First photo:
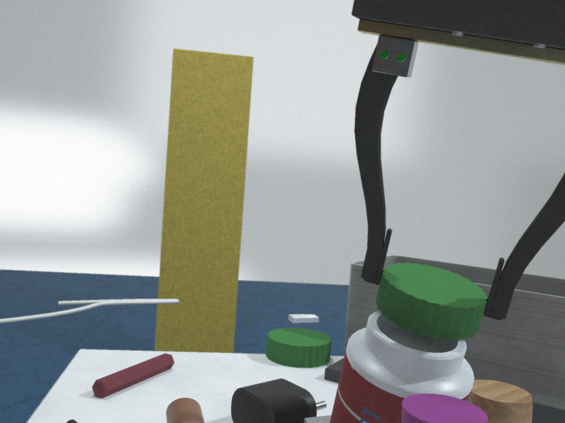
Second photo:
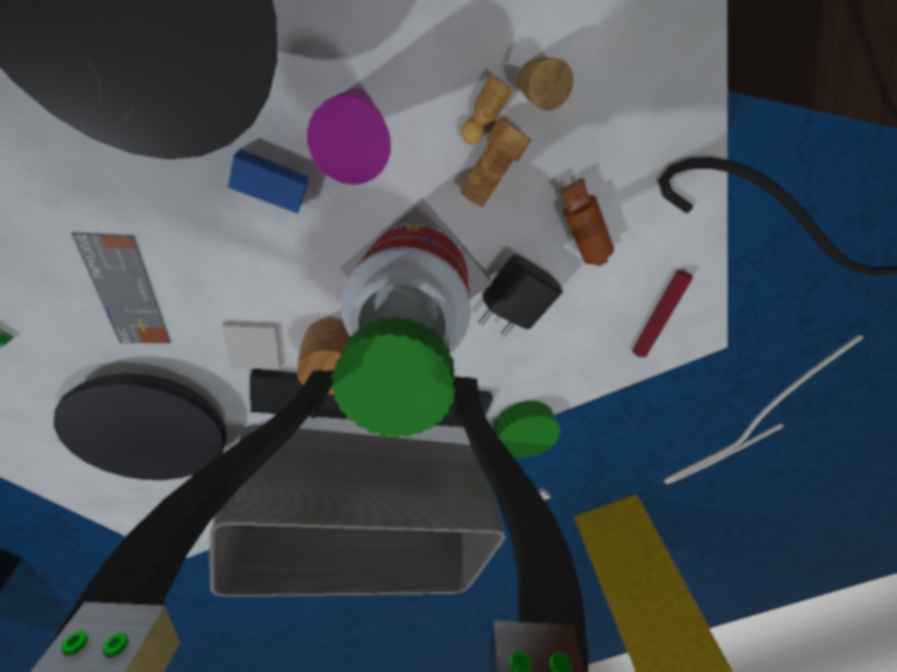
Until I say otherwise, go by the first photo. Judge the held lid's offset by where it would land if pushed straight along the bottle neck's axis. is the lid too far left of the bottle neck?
no
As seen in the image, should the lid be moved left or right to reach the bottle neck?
Left
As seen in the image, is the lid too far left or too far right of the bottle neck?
Too far right
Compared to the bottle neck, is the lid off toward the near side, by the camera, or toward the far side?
Toward the far side, 22 mm.
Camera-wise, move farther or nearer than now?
Nearer
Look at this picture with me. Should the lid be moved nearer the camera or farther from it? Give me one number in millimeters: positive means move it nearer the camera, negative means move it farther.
+22 mm
